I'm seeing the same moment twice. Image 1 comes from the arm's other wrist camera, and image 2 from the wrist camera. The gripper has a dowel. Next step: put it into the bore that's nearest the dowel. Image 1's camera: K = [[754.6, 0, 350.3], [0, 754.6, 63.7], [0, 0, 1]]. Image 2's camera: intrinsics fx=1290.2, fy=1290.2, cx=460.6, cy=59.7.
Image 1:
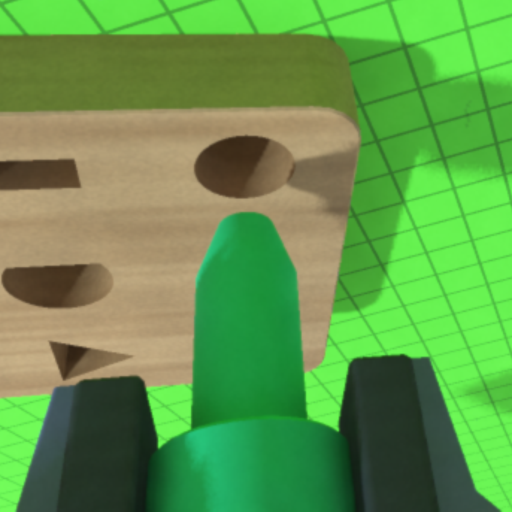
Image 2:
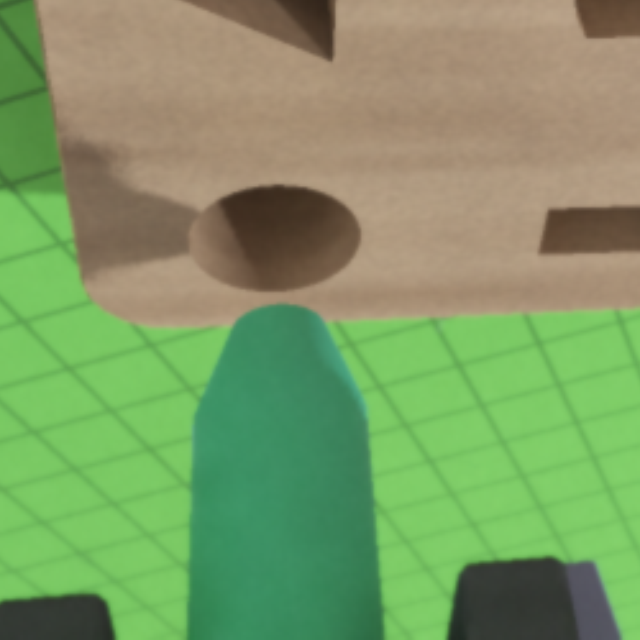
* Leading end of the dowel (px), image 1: (245, 227)
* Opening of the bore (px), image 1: (245, 168)
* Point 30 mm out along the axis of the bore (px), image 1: (250, 379)
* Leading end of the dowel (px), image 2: (278, 332)
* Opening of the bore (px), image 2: (275, 240)
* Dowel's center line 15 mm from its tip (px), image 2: (283, 516)
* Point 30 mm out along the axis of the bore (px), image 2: (283, 601)
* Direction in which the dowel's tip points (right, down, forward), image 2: [-0.12, -0.69, 0.71]
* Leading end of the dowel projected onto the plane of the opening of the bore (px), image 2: (276, 235)
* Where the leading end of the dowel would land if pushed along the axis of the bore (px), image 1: (244, 171)

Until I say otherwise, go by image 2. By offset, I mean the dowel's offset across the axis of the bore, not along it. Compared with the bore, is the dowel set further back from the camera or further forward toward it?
Further forward

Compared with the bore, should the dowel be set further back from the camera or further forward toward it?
Further back

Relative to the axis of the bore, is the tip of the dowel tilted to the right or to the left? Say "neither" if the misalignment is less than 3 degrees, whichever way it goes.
neither

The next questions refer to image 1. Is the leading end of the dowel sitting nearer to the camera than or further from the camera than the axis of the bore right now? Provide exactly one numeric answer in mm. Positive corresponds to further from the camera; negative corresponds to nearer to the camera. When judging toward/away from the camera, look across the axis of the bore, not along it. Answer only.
0.7
